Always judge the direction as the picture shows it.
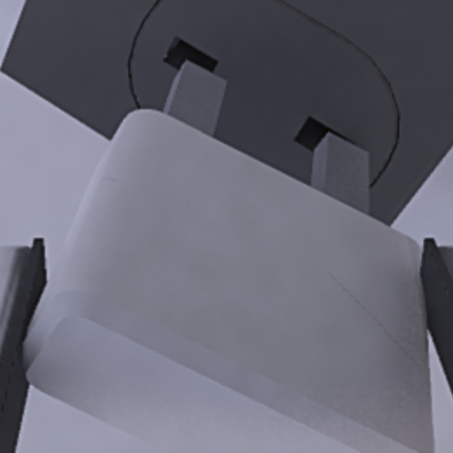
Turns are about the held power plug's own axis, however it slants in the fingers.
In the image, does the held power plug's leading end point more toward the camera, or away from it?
away
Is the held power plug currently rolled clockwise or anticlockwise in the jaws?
clockwise
